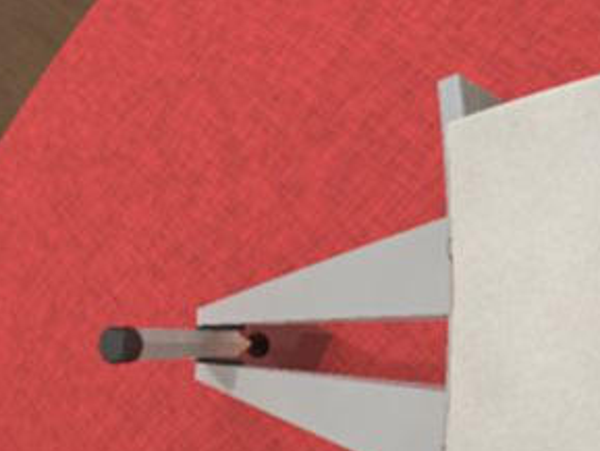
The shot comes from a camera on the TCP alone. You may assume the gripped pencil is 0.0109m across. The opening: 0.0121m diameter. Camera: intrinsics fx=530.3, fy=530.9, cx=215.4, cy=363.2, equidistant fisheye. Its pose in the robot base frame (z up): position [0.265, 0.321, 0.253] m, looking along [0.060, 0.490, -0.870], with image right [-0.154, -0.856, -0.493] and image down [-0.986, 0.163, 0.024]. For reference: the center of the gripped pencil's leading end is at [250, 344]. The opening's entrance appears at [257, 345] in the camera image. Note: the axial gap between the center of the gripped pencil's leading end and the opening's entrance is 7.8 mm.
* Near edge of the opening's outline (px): [270, 345]
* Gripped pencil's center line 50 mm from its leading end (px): [186, 344]
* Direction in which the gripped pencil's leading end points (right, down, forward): [0.49, -0.03, 0.87]
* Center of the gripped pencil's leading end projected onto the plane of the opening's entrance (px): [258, 344]

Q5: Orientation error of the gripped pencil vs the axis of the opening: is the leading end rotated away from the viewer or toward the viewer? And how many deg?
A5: 0 degrees

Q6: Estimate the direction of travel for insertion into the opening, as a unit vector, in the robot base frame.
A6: [0.00, 0.00, -1.00]
